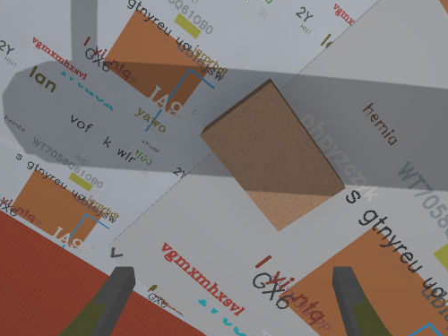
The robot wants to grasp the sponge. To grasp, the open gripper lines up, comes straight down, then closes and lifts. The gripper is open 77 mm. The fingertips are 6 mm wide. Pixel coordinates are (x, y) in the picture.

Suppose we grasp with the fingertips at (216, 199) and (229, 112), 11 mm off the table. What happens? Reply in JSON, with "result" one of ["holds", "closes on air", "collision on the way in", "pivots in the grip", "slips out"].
{"result": "collision on the way in"}
